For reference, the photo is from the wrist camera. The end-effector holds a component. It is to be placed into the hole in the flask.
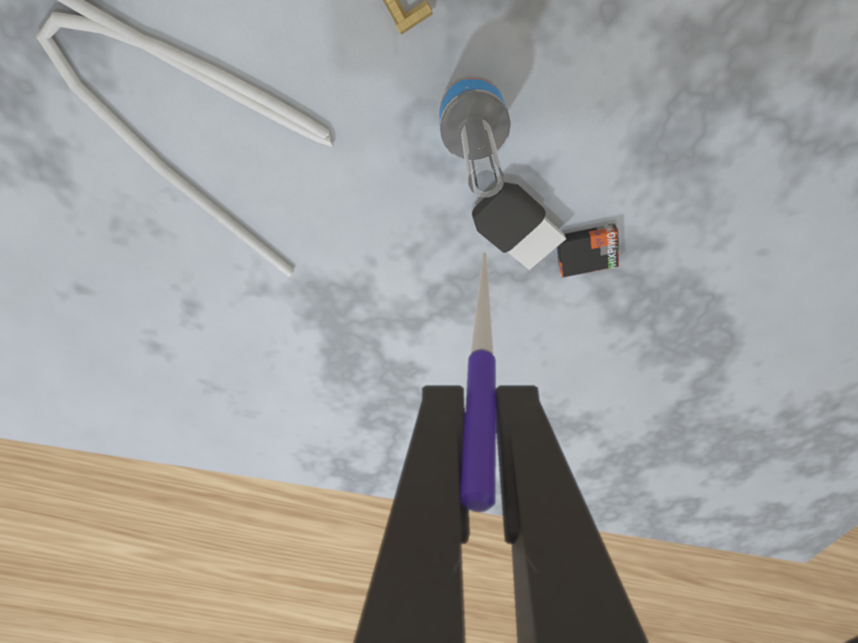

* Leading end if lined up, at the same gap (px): (492,211)
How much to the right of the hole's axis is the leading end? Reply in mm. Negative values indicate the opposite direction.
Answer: -4.0
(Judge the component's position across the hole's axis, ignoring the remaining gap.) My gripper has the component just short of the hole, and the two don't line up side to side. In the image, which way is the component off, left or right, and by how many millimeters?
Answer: Left, 4.0 mm
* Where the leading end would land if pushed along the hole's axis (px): (479,220)
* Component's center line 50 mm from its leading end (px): (481,393)
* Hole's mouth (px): (486,180)
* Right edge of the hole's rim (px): (497,178)
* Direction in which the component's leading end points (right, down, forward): [0.09, -0.68, 0.73]
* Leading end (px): (484,253)
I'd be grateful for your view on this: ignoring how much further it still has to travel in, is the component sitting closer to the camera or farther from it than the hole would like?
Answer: farther
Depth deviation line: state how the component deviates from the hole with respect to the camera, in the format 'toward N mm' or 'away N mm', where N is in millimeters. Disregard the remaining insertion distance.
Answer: away 12.3 mm
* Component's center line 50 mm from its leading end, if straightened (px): (504,379)
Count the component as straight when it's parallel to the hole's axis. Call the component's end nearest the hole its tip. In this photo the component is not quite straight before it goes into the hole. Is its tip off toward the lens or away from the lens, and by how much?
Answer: Toward the lens, 4°
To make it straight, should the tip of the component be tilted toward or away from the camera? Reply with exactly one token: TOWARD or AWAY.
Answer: AWAY
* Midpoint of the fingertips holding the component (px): (478,392)
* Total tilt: 7°
